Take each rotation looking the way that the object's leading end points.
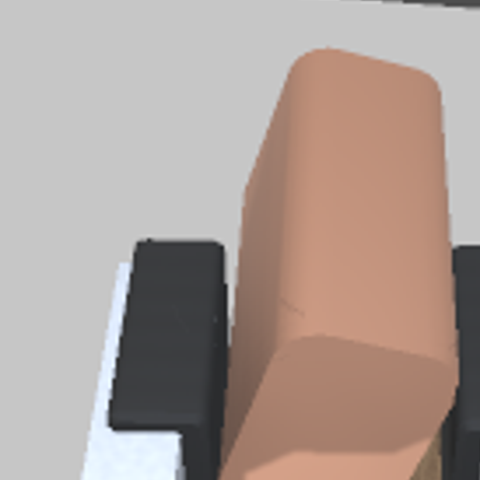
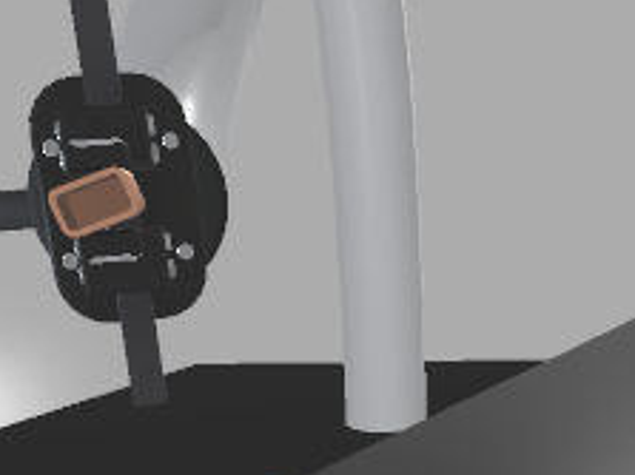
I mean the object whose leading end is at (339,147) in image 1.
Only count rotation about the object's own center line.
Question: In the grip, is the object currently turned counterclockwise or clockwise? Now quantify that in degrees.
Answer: 16.4° clockwise
